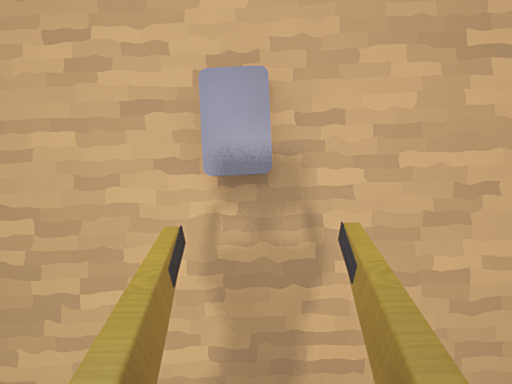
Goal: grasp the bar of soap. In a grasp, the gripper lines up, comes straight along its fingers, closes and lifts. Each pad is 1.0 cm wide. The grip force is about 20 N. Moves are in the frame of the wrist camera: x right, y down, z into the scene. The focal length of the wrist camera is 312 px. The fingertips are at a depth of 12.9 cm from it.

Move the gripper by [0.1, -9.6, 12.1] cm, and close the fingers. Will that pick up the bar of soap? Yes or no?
No

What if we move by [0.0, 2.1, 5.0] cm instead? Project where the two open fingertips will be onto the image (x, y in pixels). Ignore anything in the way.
[204, 258] and [315, 256]

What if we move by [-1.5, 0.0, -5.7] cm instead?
[59, 267] and [338, 262]

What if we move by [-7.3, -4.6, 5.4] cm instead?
[80, 142] and [189, 140]
